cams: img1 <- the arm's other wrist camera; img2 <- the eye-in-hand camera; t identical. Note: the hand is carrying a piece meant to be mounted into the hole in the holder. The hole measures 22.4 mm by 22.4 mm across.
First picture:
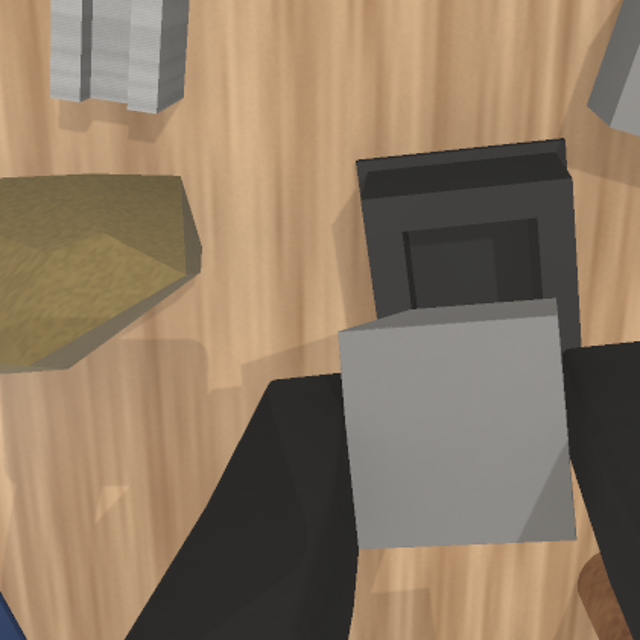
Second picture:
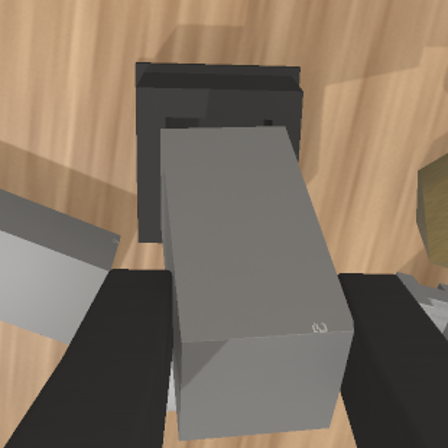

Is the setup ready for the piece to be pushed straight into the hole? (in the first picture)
Not yet. Tilt the piece's tail end 5° right and 20° to the far side, pivoting on its tip. Move the piece 5.5 mm to the near side. Then push it straight in.
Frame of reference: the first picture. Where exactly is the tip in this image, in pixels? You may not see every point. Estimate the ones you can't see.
[488, 376]
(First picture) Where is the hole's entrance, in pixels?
[475, 287]
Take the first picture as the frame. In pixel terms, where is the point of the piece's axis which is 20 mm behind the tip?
[477, 396]
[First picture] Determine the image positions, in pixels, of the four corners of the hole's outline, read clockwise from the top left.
[402, 231], [537, 217], [545, 341], [417, 354]
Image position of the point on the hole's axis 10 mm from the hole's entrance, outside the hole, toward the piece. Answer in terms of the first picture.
[479, 310]
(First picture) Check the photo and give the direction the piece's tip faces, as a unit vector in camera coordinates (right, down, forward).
[0.13, 0.00, 0.99]
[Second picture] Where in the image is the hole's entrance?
[218, 169]
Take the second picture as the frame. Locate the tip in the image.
[220, 177]
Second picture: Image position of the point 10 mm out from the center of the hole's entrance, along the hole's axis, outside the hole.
[219, 184]
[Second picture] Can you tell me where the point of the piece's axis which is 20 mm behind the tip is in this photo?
[235, 253]
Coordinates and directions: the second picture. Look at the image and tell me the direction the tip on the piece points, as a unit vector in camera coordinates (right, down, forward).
[-0.13, -0.64, 0.76]
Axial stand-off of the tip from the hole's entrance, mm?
22.6 mm
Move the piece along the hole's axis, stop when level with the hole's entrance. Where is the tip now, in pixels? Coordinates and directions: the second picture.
[217, 145]
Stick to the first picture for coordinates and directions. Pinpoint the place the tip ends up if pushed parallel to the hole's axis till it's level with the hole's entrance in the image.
[479, 317]
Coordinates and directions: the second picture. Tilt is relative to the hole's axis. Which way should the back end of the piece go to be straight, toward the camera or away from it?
Toward the camera, by 21°.
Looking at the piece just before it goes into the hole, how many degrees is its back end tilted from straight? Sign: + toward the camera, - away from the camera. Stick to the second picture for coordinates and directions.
-21°
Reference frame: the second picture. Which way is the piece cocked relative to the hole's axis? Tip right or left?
Left
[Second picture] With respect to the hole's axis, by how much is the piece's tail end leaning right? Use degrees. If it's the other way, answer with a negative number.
4
